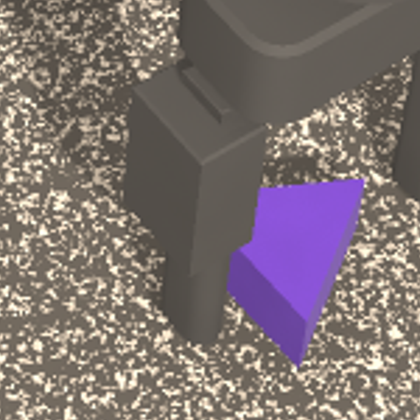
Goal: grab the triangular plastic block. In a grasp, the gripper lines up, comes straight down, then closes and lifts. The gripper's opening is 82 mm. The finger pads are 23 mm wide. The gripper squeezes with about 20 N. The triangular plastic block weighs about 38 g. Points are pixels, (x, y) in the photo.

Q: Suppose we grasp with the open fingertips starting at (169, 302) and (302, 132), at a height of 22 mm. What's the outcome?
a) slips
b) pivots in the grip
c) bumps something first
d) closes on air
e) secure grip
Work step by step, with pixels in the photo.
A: Way in: clear.
The fingers overlap it by 6 mm from their tips.
They meet a corner or a slope.
That's too steep for friction to hold.
Answer: a
